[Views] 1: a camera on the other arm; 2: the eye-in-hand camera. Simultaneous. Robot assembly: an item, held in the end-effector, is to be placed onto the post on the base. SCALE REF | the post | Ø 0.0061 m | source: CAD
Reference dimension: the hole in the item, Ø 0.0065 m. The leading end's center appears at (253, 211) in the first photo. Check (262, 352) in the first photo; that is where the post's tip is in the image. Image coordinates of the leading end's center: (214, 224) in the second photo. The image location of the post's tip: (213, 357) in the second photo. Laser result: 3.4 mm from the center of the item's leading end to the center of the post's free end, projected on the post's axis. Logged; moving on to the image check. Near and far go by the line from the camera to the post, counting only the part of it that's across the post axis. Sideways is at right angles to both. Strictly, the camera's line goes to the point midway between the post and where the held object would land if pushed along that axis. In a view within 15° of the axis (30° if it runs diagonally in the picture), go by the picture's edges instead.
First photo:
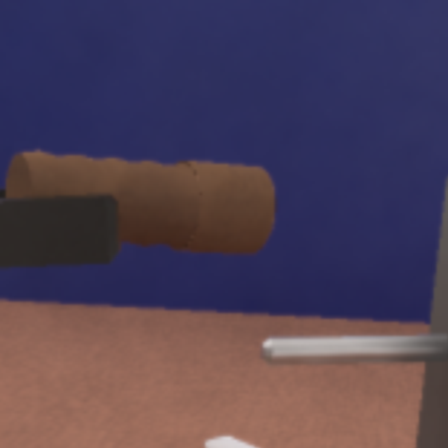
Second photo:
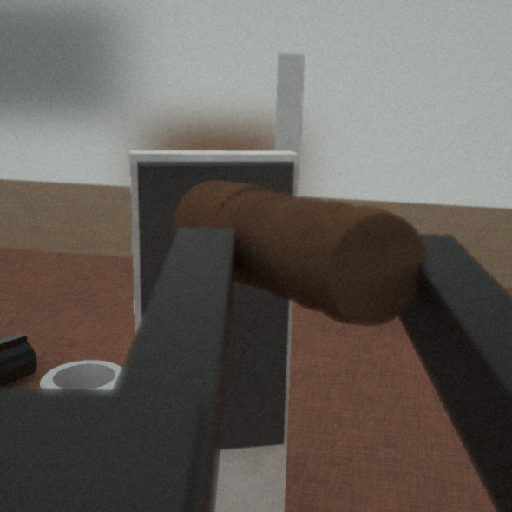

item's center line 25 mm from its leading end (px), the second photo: (278, 242)

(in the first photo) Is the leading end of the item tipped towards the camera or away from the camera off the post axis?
away

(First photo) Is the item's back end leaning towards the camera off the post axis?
yes

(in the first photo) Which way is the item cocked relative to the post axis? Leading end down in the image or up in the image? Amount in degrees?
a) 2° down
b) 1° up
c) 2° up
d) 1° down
a

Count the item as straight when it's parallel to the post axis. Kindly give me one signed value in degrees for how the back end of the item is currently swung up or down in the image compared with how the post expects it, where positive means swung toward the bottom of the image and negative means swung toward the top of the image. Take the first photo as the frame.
-2°
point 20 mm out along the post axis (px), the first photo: (172, 354)
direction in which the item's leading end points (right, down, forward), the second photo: [-0.48, -0.17, 0.86]

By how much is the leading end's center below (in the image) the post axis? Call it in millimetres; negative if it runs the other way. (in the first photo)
-29.3

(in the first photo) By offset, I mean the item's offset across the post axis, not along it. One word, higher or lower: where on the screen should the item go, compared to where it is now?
lower
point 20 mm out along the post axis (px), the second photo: (227, 400)
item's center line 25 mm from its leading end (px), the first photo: (144, 204)

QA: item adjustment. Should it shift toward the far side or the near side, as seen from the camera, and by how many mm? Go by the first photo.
Far side, 4.0 mm

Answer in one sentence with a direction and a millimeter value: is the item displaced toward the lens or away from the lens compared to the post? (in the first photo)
It is displaced 4.0 mm toward the lens.
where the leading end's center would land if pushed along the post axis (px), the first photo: (269, 211)
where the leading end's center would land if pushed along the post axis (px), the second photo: (212, 221)
